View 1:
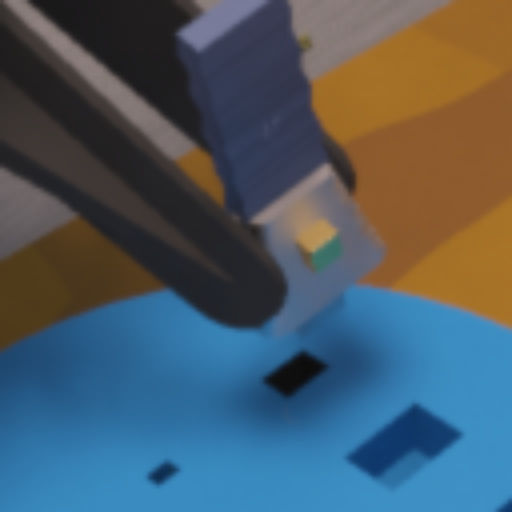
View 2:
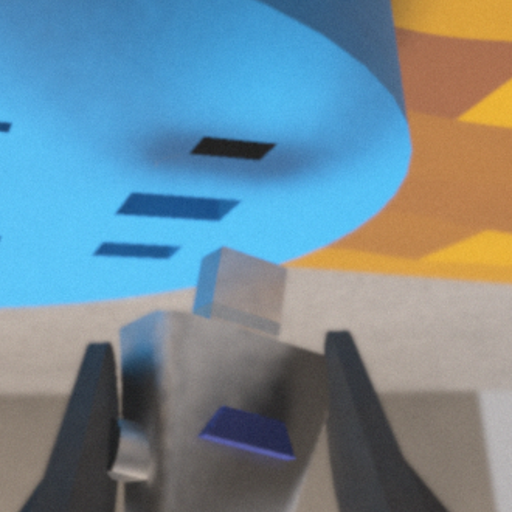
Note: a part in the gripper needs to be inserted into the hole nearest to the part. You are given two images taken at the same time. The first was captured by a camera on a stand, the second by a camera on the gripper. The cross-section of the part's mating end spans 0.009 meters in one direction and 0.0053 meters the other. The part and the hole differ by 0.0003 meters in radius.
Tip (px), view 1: x=313, y=313
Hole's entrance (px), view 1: x=295, y=373
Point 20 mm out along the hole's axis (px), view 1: x=294, y=281
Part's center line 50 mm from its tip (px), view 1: x=254, y=99
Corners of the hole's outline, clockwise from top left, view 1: x=260, y=380, x=302, y=348, x=330, y=366, x=287, y=398
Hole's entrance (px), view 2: x=232, y=148
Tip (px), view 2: x=244, y=261
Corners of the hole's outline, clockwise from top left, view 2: x=203, y=136, x=278, y=143, x=259, y=160, x=188, y=154
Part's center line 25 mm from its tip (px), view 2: x=211, y=481
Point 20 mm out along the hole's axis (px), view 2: x=241, y=310
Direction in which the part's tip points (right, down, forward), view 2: [0.15, -0.85, 0.50]
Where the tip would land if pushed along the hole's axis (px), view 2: x=239, y=157
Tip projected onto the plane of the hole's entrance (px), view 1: x=313, y=375
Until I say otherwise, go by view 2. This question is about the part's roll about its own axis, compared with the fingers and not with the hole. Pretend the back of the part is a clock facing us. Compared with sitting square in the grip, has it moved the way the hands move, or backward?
It has moved the way the hands move, 28.6°.
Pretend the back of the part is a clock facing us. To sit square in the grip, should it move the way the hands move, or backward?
It should move backward, 28.6°.
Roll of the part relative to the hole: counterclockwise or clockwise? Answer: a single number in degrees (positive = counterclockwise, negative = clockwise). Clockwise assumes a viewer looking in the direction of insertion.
-8.0
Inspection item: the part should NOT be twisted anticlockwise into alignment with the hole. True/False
False
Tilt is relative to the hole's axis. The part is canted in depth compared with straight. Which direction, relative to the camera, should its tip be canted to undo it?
Toward the camera
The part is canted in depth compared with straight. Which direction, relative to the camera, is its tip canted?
Away from the camera
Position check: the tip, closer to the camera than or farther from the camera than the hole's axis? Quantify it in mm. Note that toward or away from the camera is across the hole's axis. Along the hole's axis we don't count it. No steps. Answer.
Farther, 3 mm
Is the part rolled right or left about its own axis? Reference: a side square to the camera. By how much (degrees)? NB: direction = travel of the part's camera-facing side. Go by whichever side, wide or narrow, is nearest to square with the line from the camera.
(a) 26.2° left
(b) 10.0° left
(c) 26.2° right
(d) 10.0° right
c
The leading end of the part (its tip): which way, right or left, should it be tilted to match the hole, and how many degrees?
Left, 11.3°
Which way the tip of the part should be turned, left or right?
It should be turned to the left.
